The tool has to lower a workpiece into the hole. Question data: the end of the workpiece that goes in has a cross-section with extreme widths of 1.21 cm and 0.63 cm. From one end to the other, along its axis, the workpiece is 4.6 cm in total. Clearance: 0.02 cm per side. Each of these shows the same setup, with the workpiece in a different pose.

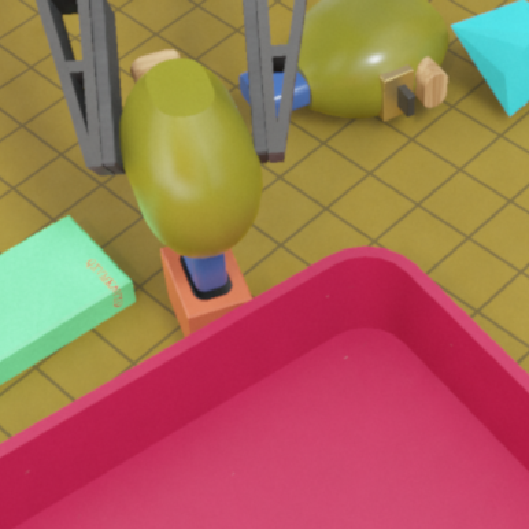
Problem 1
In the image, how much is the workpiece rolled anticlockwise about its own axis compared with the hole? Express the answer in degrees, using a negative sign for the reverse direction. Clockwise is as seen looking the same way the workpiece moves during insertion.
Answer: 0

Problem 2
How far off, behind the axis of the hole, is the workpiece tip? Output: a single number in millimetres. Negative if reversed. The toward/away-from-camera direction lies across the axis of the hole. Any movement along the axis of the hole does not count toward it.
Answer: -0.1

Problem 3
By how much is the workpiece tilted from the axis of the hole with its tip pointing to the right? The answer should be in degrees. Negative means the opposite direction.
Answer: 0

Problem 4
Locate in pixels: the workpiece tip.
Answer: [205, 267]

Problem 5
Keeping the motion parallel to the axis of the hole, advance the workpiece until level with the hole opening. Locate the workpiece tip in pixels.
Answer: [205, 272]

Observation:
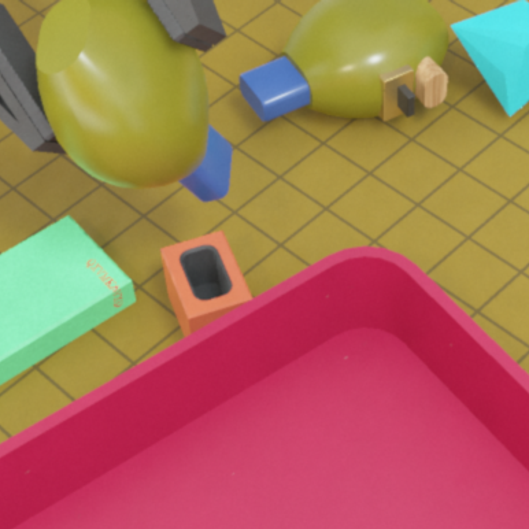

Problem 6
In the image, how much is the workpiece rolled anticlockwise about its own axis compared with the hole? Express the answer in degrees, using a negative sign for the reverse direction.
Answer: -27

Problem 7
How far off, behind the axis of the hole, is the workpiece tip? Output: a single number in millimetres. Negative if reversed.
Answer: 7.3

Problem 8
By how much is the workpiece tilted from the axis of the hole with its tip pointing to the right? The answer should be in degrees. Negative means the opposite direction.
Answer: 28

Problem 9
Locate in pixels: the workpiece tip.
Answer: [216, 173]

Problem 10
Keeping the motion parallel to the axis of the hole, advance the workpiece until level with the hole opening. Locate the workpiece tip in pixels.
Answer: [225, 241]

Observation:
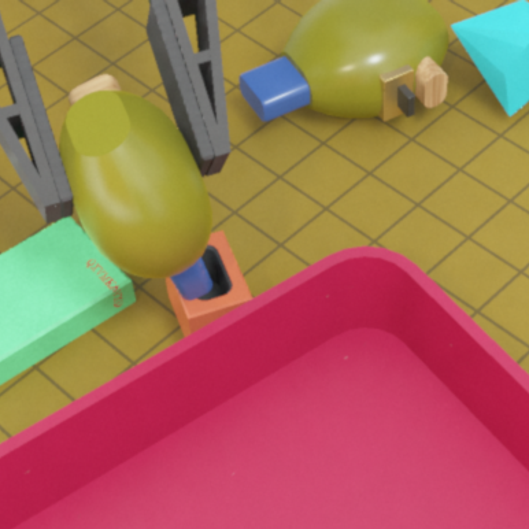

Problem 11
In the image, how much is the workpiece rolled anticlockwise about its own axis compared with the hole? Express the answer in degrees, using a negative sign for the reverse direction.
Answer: 0

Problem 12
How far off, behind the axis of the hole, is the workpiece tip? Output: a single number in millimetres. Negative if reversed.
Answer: -0.9

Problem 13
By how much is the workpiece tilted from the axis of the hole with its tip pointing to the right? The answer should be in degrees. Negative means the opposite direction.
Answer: 14

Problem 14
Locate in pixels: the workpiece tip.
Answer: [191, 274]

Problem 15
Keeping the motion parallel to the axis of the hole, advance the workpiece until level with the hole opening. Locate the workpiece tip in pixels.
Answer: [191, 277]

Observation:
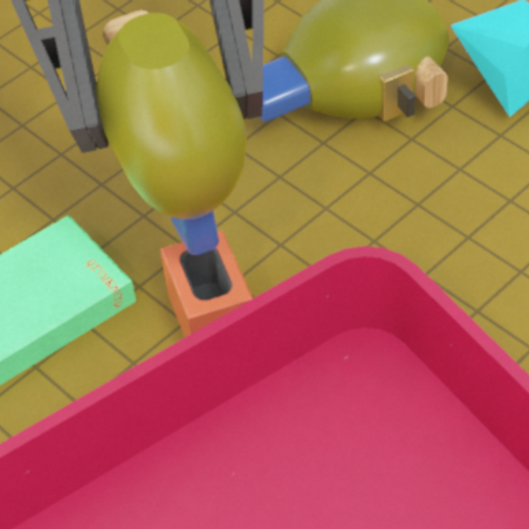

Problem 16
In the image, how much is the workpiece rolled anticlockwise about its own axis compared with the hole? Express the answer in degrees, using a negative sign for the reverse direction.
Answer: 4

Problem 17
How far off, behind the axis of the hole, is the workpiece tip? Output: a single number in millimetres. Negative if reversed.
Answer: 3.0

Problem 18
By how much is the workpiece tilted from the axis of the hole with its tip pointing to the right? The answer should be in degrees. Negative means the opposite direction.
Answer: 3

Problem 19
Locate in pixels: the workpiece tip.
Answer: [195, 231]

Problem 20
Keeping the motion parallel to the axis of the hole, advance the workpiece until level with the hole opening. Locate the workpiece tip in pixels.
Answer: [200, 261]

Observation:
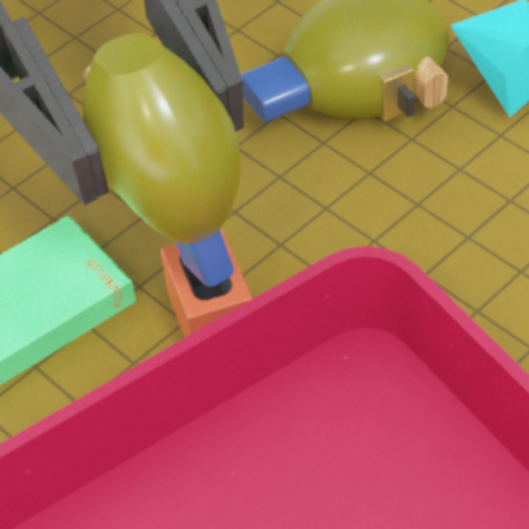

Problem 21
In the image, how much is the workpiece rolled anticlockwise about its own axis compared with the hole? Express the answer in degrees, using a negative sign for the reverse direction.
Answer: 12

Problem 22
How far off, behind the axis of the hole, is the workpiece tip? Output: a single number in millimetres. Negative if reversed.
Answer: -5.0

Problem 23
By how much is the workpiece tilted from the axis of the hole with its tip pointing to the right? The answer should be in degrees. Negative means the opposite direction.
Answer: 10

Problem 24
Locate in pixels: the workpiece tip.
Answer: [209, 267]

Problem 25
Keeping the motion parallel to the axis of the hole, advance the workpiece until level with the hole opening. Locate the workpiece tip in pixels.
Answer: [212, 291]

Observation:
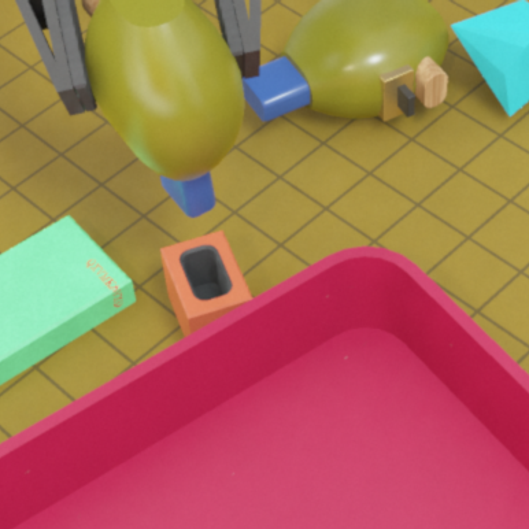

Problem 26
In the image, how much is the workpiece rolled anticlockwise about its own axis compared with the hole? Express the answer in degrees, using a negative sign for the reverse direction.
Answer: 13

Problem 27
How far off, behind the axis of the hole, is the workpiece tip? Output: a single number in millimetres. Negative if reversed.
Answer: 6.7

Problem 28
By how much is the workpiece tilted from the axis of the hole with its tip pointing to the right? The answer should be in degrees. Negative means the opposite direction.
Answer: 3

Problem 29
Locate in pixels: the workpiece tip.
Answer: [189, 194]

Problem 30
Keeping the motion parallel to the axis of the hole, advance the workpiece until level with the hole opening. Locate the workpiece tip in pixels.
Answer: [197, 247]

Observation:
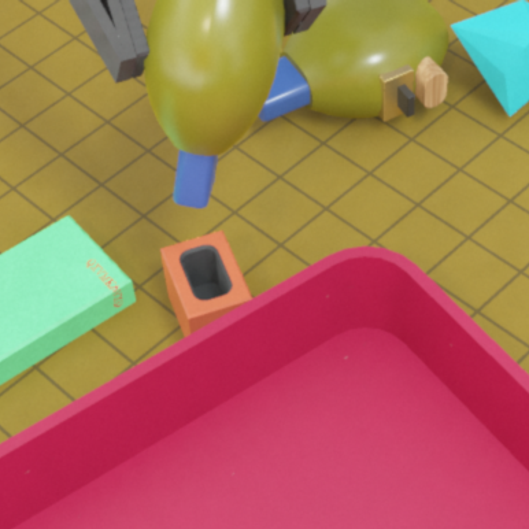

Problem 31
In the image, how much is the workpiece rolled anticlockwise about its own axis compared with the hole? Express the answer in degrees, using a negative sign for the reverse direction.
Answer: -26

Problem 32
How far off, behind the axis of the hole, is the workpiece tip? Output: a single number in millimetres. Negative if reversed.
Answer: -0.1

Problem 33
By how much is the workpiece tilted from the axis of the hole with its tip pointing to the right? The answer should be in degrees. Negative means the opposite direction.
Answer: -15

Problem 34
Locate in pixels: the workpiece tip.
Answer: [193, 191]

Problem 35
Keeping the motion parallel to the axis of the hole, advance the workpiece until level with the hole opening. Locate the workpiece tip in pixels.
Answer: [205, 272]

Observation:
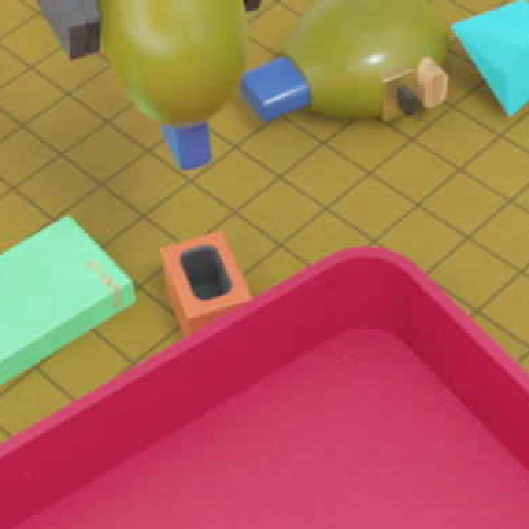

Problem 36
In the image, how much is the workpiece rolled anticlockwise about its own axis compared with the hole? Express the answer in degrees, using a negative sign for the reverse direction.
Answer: 0

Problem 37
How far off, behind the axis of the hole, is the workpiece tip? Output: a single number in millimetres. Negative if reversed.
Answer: 0.0

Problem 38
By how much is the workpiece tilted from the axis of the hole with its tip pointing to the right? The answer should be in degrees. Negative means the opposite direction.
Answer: 0

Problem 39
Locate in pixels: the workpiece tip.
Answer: [187, 145]

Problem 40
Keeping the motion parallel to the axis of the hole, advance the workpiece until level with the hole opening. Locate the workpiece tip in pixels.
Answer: [205, 272]
